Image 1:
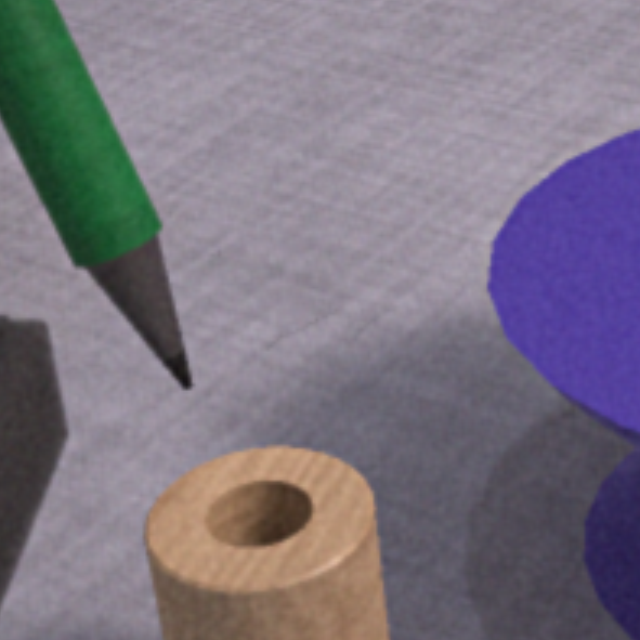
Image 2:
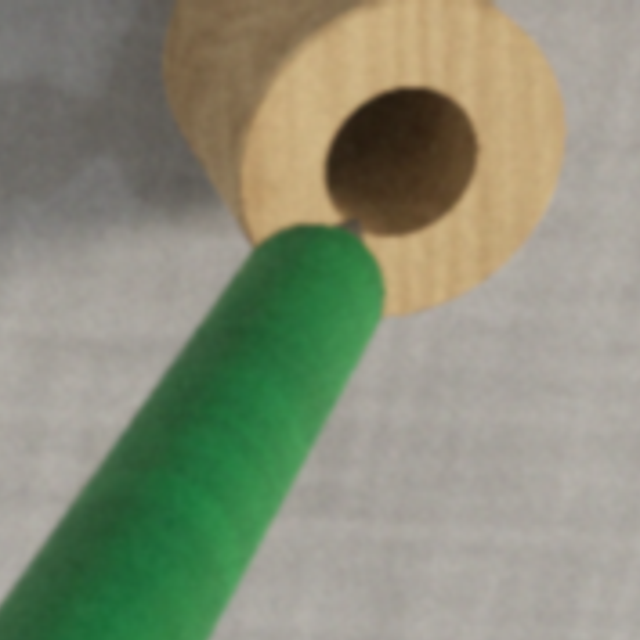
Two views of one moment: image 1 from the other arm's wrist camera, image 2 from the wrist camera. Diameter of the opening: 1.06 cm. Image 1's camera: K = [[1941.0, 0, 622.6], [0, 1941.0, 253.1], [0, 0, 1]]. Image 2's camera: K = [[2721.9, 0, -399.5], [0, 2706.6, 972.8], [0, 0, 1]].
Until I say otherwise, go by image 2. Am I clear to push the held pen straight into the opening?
No. Tilt the held pen's rear end 22° right, pivoting on its leading end. Shift the held pen 6.2 mm right. Then slide it straight in.
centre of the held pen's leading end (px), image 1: [188, 387]
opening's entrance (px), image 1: [259, 513]
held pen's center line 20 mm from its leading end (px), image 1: [98, 204]
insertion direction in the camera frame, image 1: [0.02, 0.86, 0.52]
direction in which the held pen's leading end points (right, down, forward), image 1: [0.35, 0.88, 0.32]
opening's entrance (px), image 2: [400, 162]
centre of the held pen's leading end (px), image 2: [353, 225]
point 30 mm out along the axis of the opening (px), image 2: [519, 308]
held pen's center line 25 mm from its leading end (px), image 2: [280, 342]
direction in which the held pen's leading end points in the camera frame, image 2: [0.39, -0.49, 0.78]
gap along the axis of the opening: 13.5 mm
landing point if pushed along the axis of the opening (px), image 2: [310, 165]
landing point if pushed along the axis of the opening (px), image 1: [207, 498]
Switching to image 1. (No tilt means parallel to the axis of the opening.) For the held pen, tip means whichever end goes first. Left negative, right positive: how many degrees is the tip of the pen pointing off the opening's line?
16°
